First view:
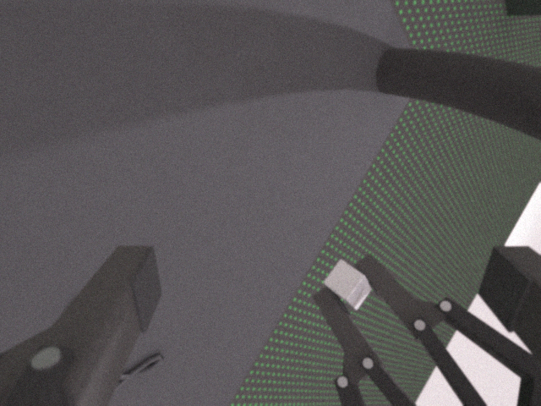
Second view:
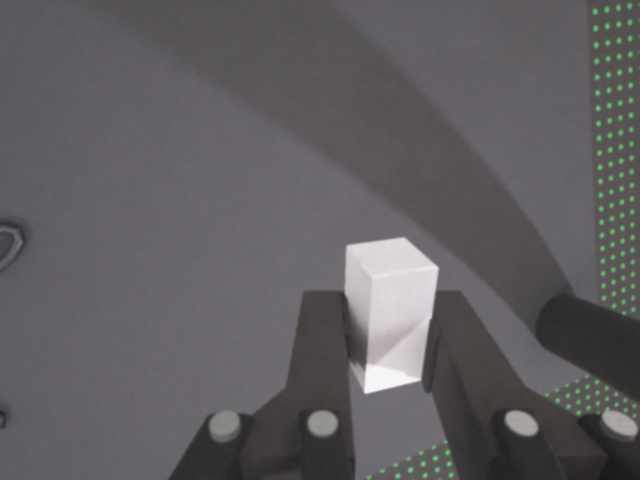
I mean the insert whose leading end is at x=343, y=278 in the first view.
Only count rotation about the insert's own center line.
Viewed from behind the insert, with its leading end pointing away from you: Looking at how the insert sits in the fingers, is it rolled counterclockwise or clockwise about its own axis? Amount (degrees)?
Clockwise, 16.8 deg
